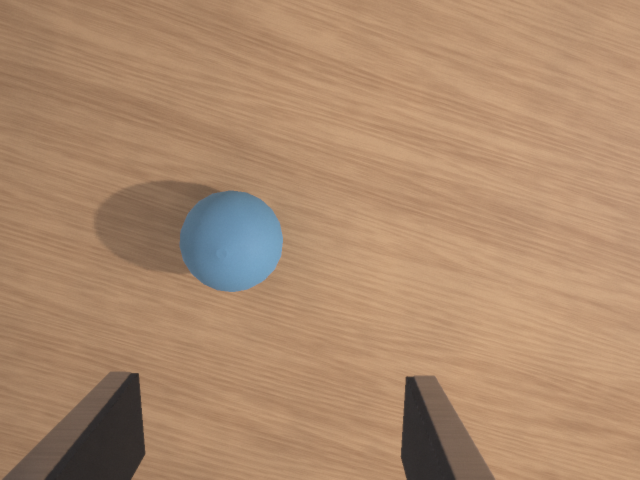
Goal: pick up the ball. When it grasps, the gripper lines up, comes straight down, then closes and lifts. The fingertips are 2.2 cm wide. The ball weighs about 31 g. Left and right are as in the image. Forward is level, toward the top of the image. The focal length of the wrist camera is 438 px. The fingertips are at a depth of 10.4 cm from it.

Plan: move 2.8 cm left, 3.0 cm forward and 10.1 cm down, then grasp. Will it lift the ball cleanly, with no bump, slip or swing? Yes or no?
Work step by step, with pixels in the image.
Open fingertips: [163, 217] and [301, 219]
Their height above the table: 2.6 cm
Way in: clear.
The fingers overlap it by 2.1 cm from their tips.
Width at the pads: 4.5 cm
Once gripped, the pads press on it about 10° from head-on.
Weight: about 31 g
Center of mass: [232, 241], 1.1 cm horizontally from the middle of where it's gripped
The pads can hold that.
Answer: Yes
